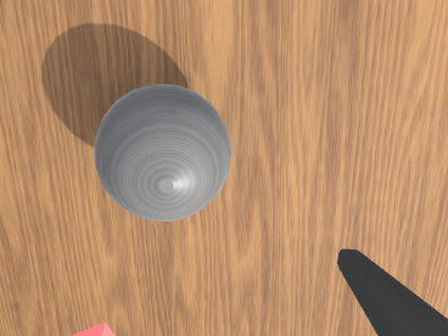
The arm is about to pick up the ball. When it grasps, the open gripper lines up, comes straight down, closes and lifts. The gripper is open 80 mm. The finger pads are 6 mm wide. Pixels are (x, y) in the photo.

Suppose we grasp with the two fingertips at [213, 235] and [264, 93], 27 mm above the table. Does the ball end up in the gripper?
No
